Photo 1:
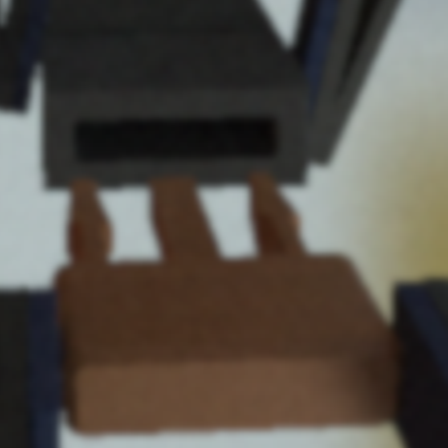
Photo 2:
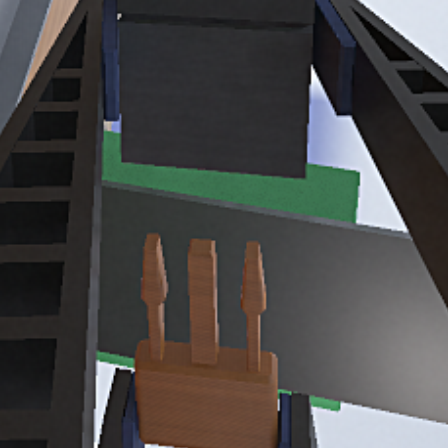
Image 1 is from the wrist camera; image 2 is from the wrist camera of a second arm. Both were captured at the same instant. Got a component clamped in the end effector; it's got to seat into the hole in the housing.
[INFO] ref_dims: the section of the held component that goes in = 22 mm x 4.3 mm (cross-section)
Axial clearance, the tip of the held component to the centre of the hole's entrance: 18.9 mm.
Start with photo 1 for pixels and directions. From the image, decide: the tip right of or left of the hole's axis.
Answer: Left

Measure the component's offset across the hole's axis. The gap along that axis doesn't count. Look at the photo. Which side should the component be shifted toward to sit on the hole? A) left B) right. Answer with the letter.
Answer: B

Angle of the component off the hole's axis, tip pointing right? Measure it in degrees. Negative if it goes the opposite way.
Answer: -1.7
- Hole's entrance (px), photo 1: [175, 139]
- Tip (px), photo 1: [170, 196]
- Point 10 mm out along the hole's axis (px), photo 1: [183, 167]
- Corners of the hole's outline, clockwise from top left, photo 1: [72, 120], [278, 115], [278, 158], [73, 162]
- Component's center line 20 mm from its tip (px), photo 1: [196, 273]
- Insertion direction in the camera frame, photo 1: [-0.01, -0.28, 0.96]
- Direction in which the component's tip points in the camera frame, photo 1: [-0.04, -0.30, 0.95]
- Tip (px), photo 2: [201, 245]
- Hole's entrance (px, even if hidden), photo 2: [214, 152]
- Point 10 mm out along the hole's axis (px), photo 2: [213, 203]
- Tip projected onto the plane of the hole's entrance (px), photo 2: [202, 150]
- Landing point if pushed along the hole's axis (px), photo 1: [156, 140]
